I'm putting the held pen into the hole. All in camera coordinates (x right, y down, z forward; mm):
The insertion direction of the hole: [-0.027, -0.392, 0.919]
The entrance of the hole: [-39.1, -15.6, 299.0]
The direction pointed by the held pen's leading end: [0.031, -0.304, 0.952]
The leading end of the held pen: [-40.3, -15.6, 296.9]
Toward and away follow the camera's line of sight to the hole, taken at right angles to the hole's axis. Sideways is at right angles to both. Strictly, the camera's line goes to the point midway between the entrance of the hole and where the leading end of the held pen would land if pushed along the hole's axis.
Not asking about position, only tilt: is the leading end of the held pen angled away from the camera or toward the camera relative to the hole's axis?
Away
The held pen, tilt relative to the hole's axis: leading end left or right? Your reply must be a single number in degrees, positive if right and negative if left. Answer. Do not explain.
+5
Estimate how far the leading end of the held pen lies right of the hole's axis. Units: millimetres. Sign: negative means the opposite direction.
-1.4
